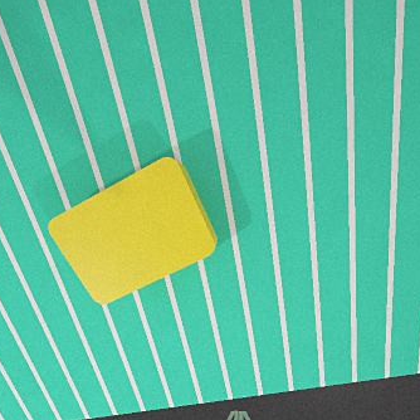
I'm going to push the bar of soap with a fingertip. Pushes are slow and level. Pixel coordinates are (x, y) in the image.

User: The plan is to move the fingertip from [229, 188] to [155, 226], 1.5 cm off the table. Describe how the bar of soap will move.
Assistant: It slides along with almost no turn.

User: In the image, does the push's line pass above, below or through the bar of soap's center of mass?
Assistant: Through it
